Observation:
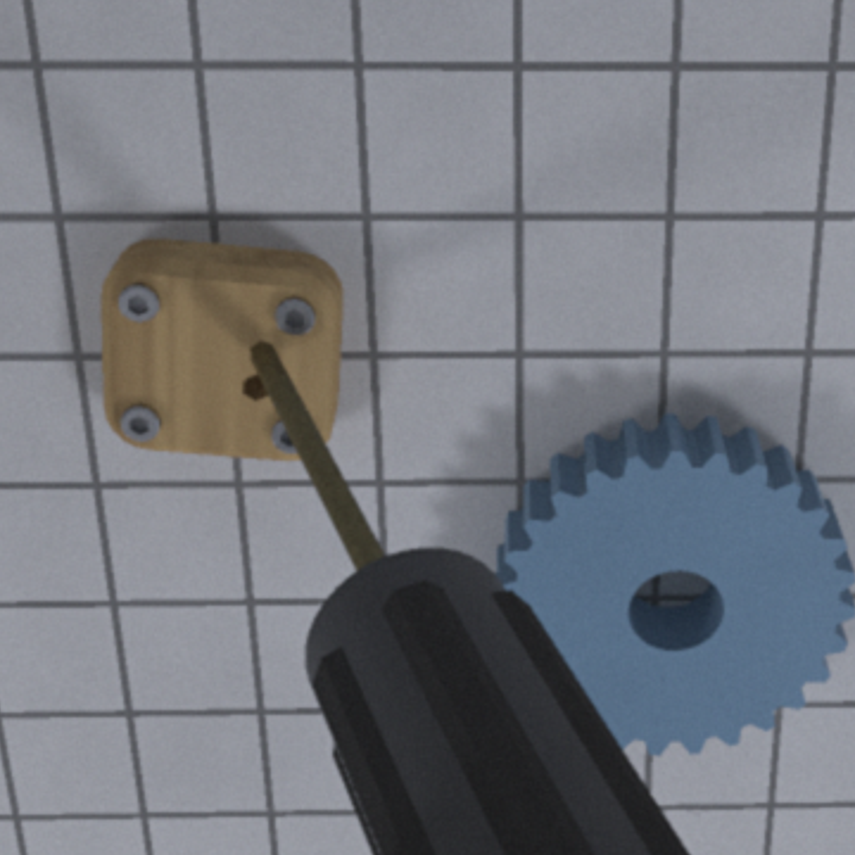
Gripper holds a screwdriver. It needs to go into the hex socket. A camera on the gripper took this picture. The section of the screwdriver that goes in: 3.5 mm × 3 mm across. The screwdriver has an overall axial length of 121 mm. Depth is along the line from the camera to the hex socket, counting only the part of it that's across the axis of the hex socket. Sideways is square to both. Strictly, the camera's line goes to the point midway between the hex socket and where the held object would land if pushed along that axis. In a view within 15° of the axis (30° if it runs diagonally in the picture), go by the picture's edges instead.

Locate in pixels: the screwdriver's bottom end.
[261, 351]

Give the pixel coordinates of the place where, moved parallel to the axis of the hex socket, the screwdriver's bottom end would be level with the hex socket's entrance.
[263, 346]

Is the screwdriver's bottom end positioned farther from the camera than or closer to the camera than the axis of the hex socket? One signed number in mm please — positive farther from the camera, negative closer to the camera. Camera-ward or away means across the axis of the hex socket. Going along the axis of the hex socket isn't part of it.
-6.2

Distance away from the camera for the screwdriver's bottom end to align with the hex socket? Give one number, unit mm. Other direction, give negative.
6.2

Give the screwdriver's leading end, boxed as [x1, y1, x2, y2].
[249, 340, 273, 363]

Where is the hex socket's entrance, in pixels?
[256, 387]

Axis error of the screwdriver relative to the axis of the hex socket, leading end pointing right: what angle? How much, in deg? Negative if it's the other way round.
-19.6

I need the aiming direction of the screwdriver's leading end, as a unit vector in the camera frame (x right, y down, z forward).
[-0.38, -0.46, 0.81]

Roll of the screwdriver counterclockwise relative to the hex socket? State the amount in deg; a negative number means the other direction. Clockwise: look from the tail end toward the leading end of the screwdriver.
7.5
